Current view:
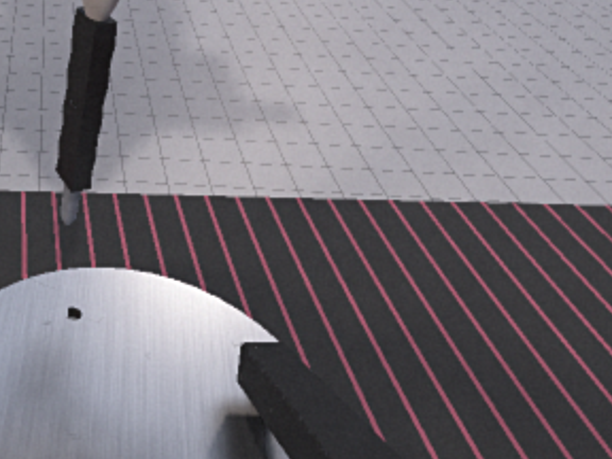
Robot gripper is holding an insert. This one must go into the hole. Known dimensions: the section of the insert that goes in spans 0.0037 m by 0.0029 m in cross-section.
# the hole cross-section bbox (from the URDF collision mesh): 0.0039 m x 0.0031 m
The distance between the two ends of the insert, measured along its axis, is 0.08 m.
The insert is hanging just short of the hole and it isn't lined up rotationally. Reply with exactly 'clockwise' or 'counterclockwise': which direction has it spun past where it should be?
counterclockwise

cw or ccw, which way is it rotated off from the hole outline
ccw

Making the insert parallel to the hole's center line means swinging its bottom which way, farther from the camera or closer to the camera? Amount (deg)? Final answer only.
0°

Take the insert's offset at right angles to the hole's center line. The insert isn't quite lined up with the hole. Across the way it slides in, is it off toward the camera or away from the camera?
away

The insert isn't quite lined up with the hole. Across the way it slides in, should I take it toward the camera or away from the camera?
toward

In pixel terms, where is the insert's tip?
[66, 221]

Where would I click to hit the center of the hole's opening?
[73, 313]

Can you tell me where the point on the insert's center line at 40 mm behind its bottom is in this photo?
[92, 44]

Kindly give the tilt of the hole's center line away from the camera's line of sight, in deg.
41°

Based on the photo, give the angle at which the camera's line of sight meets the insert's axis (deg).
49°

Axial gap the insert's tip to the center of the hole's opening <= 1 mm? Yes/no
No

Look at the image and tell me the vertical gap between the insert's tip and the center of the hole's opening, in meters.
0.0206 m

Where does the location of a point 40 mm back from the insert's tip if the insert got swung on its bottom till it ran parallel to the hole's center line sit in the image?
[89, 44]

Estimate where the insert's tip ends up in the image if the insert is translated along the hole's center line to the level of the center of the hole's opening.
[58, 286]
